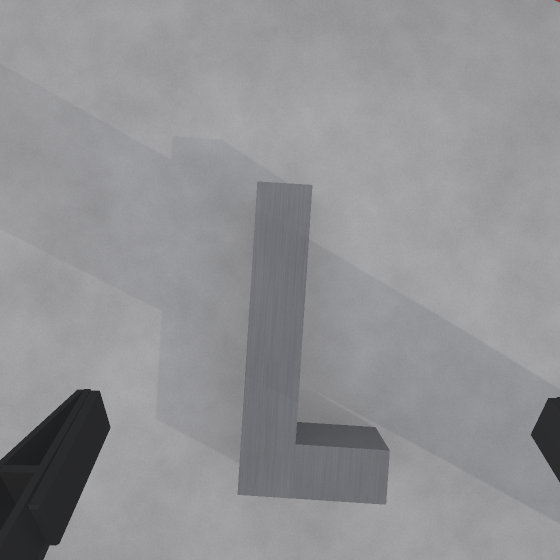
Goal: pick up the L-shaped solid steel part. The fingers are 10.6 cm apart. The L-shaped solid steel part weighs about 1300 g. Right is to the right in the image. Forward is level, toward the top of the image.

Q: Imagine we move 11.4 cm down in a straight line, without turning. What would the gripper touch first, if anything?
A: Nothing
